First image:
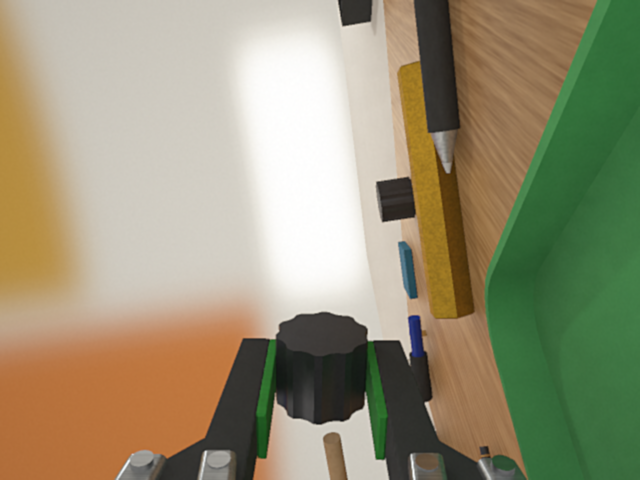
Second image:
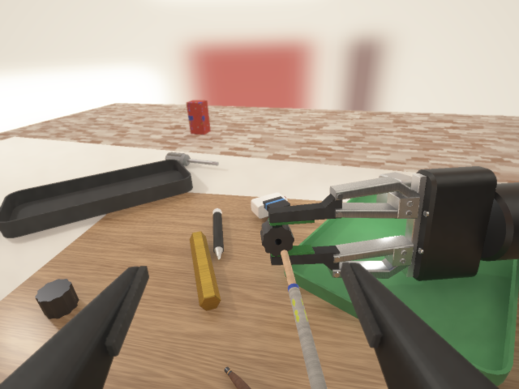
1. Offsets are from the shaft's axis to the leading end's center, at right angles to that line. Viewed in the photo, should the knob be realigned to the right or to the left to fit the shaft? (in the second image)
Right
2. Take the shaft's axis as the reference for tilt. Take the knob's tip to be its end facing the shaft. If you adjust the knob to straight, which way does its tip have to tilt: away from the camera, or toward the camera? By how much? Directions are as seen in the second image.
Away from the camera, 9.9 degrees
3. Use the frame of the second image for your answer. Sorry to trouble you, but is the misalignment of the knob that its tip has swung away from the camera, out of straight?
No
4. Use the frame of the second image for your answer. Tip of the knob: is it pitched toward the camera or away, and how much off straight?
Toward, 9.9°
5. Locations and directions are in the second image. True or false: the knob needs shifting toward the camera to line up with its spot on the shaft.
False
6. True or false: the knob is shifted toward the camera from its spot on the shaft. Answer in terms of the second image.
True
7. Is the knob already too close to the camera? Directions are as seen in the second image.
Yes
